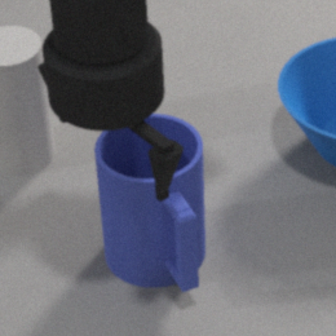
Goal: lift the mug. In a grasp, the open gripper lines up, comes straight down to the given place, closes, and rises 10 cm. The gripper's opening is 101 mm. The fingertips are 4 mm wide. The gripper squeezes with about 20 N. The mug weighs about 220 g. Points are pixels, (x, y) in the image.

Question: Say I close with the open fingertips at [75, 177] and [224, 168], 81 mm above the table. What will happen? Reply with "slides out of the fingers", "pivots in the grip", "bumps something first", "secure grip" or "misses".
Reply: secure grip
